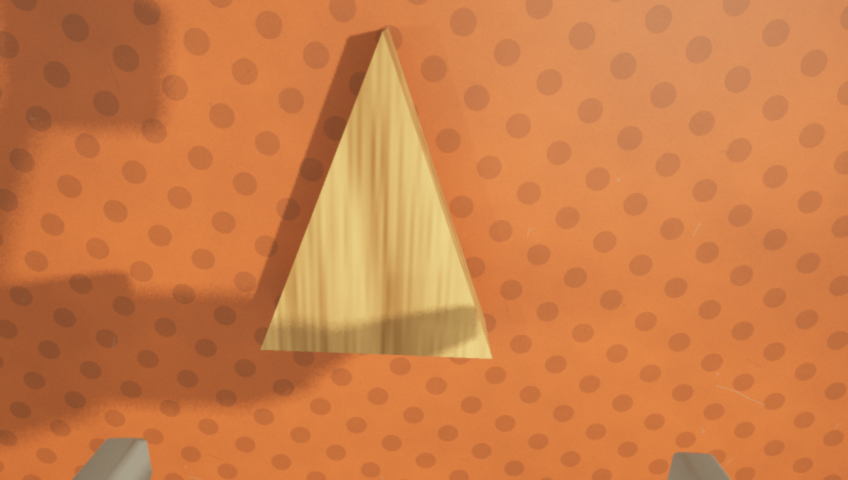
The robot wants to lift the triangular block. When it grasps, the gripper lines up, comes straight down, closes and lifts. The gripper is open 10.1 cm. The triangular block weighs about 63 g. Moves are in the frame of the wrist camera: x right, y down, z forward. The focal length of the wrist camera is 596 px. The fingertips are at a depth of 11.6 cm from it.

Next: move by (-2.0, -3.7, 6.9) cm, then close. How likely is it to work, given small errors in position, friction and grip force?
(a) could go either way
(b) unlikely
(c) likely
a

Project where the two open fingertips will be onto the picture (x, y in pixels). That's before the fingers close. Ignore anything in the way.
(189, 254) and (515, 264)

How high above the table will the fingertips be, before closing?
2.8 cm

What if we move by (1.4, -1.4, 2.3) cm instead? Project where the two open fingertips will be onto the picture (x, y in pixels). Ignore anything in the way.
(254, 360) and (688, 372)

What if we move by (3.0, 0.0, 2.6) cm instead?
(327, 416) and (749, 428)
